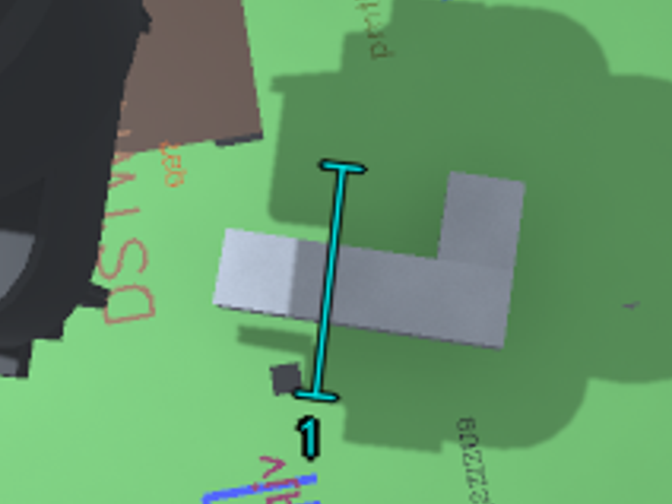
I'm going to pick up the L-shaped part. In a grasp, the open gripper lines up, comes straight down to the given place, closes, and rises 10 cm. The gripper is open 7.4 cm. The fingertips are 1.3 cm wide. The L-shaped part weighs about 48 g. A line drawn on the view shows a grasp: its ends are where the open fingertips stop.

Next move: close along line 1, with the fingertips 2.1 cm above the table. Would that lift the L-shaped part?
No.
